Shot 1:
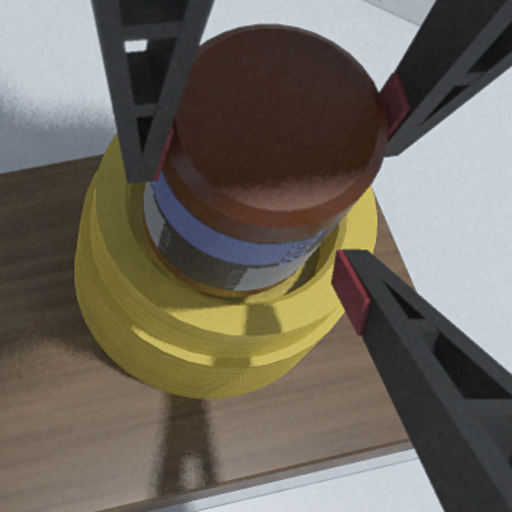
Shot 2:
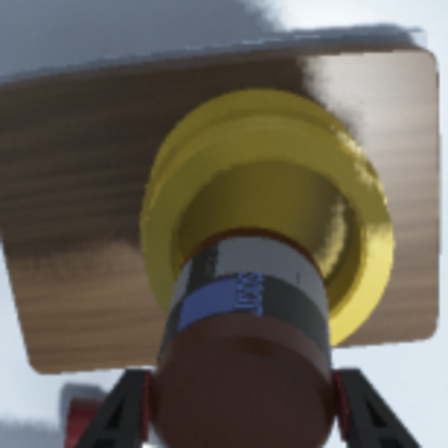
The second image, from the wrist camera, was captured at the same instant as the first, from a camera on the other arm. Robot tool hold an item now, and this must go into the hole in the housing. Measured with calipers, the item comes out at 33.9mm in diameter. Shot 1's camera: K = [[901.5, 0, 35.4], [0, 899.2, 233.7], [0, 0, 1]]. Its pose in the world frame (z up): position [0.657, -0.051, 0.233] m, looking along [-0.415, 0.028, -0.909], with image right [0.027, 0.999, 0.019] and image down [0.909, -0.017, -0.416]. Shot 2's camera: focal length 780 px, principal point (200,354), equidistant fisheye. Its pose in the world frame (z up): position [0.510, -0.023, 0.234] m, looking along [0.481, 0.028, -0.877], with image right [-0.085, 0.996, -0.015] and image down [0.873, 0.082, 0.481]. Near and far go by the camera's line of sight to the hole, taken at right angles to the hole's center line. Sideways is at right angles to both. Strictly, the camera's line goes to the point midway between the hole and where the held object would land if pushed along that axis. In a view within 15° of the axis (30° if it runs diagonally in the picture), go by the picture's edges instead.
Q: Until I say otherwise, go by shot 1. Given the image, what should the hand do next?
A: Tilt the item's back end 8 degrees farther from the camera, pivoting on its leading end. Shift the item 0.77 cm farther from the camera. Then slide it straight in.
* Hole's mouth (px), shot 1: (235,201)
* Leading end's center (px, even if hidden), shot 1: (227,216)
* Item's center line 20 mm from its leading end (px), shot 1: (245,179)
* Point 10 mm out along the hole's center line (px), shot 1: (246,179)
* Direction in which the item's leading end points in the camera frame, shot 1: [0.04, 0.31, 0.95]
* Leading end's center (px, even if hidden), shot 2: (250,290)
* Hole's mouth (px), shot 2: (269,253)
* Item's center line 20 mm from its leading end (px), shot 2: (247,340)
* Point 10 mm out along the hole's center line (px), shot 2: (272,270)
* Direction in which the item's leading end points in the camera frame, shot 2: [0.09, -0.57, 0.82]
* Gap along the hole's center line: 0.71 cm
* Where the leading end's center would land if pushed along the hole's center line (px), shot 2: (249,278)
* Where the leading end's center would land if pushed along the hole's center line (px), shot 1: (220,231)

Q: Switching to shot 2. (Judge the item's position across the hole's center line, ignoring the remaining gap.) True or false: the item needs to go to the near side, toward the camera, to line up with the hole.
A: True

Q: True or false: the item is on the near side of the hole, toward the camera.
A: False
